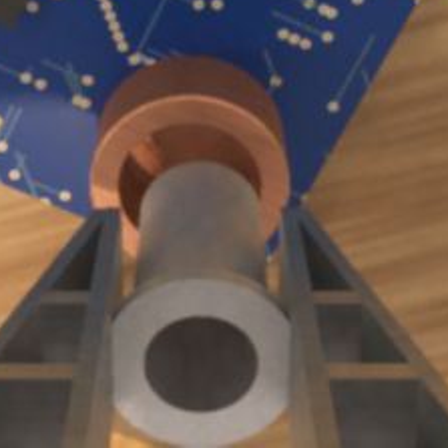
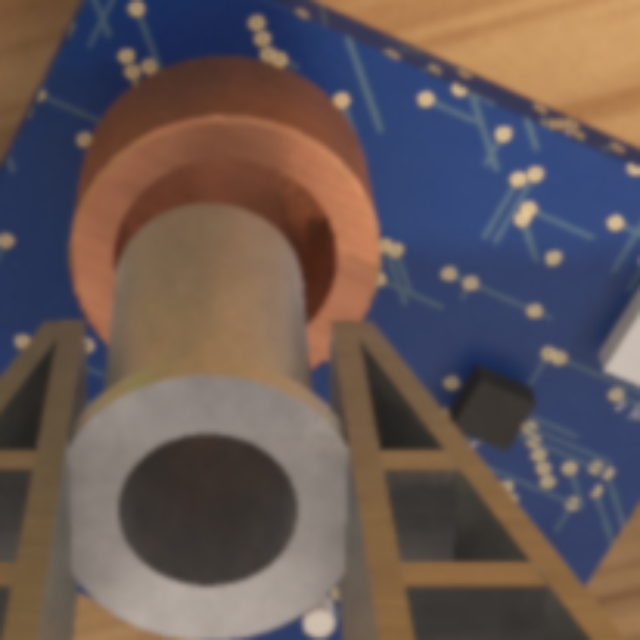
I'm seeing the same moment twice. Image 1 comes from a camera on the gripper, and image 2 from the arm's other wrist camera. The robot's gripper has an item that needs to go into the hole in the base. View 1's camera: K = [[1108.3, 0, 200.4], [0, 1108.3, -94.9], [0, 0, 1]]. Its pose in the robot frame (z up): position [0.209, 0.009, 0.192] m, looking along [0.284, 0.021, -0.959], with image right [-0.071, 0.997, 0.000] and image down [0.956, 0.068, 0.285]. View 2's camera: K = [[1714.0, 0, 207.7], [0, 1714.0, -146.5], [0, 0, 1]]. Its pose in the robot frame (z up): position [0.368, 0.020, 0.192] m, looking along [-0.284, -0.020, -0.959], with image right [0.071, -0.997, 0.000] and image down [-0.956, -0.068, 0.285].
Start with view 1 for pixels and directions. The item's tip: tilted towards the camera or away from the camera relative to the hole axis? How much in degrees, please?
0°

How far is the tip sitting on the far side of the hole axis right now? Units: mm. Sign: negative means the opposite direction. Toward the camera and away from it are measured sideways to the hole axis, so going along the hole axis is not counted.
1

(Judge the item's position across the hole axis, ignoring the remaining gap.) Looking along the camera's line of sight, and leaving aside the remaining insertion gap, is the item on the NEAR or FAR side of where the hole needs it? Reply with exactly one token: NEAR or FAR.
FAR

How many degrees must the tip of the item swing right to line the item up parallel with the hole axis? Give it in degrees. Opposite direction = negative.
0
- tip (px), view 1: [200, 215]
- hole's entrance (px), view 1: [189, 188]
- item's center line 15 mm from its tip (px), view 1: [200, 284]
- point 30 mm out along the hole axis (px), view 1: [187, 329]
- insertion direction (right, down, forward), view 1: [0.00, -0.28, 0.96]
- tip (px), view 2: [208, 287]
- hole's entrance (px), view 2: [225, 260]
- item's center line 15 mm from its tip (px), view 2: [208, 390]
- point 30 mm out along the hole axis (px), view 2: [229, 473]
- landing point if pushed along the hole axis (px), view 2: [208, 253]
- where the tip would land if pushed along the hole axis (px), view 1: [200, 192]

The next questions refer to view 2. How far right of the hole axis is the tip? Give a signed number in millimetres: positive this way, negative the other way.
-2
